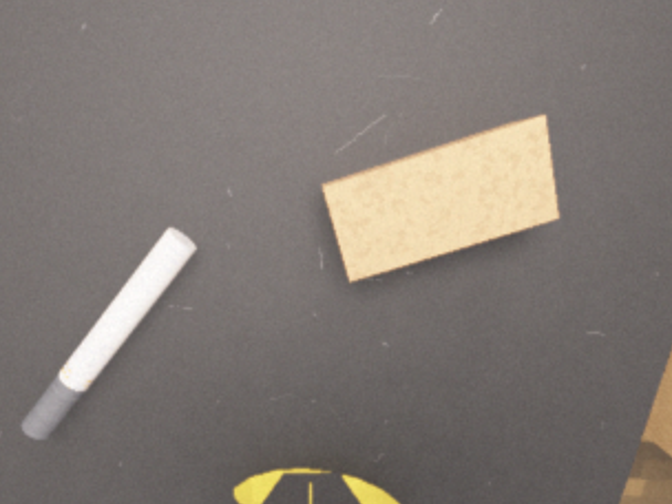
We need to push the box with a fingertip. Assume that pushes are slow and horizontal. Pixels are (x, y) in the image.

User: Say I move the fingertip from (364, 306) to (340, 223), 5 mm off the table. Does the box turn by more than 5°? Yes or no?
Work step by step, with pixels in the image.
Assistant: In the image, it goes mostly up.
The center of mass is at (432, 200). Projected to the push's height, it's at (426, 198).
The push's line passes left of the center of mass.
Pushing up, left of the center of mass, turns it clockwise.
Answer: Yes
